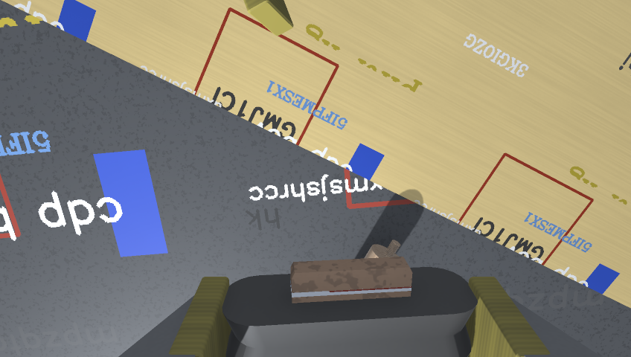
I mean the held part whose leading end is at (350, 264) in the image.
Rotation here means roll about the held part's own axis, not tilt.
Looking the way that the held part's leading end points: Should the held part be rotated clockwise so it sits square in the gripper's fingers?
no

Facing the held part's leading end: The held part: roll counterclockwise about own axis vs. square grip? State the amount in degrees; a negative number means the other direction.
+6

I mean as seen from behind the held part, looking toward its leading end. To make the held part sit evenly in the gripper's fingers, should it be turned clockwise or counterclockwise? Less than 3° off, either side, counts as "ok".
counterclockwise

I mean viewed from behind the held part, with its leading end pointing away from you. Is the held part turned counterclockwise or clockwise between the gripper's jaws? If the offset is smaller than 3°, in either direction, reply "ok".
clockwise
